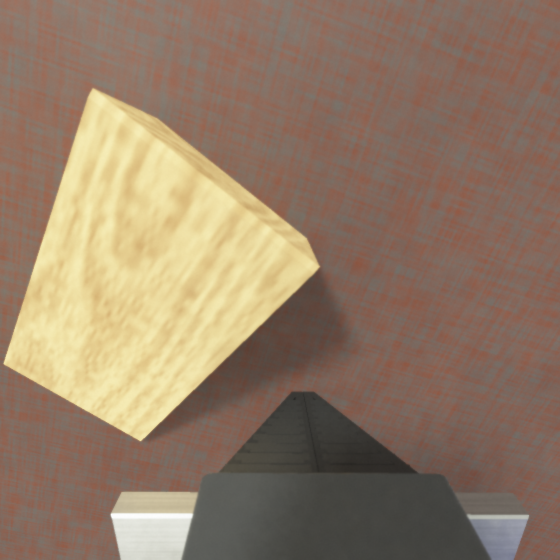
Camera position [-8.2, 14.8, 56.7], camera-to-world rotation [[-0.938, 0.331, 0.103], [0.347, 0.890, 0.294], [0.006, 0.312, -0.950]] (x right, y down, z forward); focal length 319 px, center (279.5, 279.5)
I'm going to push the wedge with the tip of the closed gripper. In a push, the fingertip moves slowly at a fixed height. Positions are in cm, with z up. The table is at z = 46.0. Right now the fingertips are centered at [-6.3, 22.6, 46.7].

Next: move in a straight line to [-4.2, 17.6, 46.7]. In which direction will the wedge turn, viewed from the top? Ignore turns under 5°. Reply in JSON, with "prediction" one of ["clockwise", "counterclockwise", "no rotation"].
{"prediction": "no rotation"}

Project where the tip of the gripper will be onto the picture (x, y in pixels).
[196, 303]

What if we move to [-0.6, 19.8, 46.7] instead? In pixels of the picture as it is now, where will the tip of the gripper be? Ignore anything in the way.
[131, 384]

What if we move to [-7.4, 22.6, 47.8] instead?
[333, 410]
